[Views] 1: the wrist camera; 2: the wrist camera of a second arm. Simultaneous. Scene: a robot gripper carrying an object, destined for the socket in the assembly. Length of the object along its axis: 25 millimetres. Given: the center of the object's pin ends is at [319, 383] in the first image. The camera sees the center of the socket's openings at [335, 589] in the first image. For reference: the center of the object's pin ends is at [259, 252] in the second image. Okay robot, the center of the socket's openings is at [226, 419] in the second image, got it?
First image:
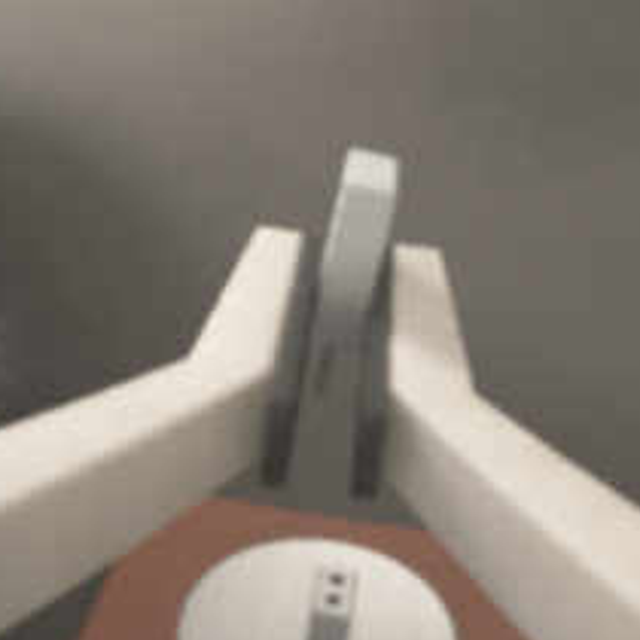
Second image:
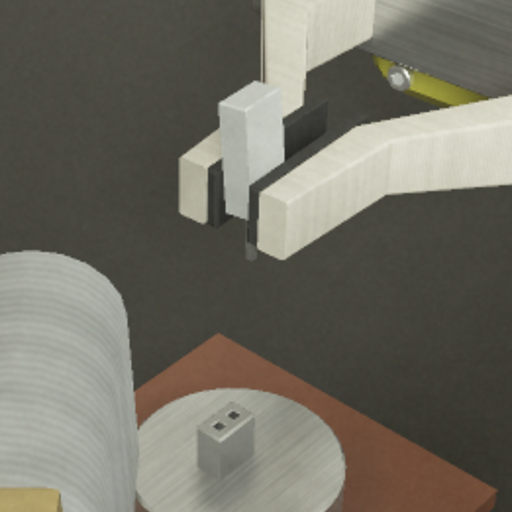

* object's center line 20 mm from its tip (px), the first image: [361, 216]
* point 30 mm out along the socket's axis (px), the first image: [361, 413]
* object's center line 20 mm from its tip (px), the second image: [251, 126]
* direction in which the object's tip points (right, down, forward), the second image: [0.04, 0.84, 0.55]
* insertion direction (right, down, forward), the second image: [-0.04, 0.80, 0.60]
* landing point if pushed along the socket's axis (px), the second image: [252, 430]
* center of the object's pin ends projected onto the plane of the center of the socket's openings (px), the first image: [296, 587]
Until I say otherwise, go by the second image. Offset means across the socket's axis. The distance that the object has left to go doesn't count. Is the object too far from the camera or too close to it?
Too close to the camera, by 2 mm.
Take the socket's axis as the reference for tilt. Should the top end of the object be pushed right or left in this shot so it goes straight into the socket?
Right.
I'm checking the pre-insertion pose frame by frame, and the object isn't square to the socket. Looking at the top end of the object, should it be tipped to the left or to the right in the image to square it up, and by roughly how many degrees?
To the right, about 5°
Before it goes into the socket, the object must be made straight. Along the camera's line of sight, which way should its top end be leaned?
Toward the camera
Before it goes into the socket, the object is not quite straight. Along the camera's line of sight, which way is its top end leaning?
Away from the camera
